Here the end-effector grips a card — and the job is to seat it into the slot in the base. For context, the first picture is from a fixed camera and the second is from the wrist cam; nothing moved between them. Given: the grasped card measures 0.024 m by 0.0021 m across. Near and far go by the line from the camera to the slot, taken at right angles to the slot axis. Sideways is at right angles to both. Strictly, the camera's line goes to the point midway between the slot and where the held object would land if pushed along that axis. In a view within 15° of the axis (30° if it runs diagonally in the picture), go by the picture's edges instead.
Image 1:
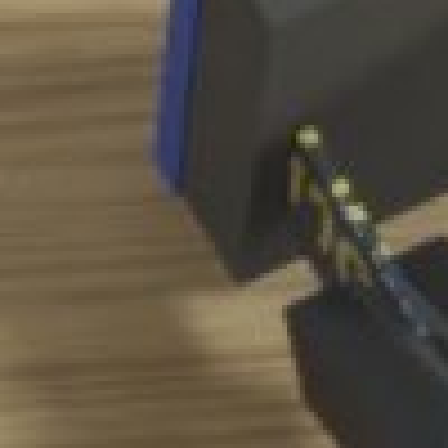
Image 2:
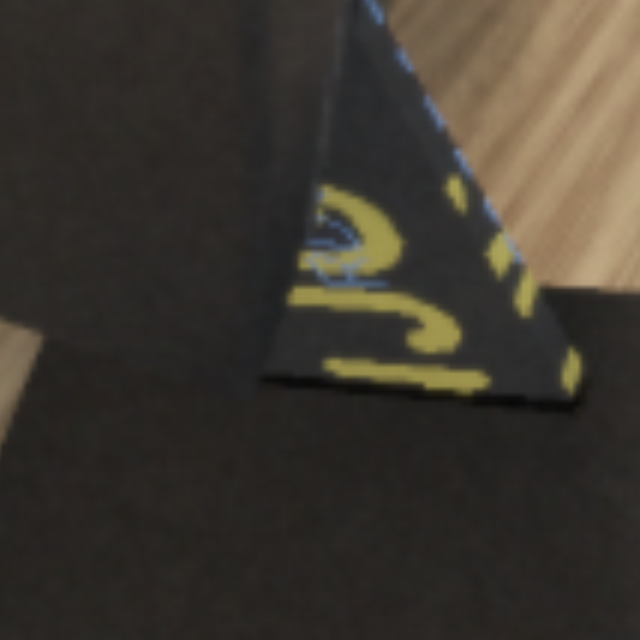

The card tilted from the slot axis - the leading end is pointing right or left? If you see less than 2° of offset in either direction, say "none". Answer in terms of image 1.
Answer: none
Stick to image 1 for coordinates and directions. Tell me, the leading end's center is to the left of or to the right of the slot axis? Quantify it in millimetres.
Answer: 0.1 mm left
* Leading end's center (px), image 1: (296, 172)
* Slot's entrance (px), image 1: (296, 171)
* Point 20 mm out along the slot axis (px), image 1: (373, 298)
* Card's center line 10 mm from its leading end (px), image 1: (334, 235)
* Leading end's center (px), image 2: (396, 370)
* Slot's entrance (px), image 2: (394, 374)
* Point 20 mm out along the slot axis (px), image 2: (247, 172)
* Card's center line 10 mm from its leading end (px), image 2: (327, 276)
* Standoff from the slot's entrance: 0.2 mm
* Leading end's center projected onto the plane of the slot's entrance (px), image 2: (397, 372)
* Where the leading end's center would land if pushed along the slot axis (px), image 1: (295, 171)
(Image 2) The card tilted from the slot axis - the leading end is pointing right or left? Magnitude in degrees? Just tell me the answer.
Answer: 0.1° right
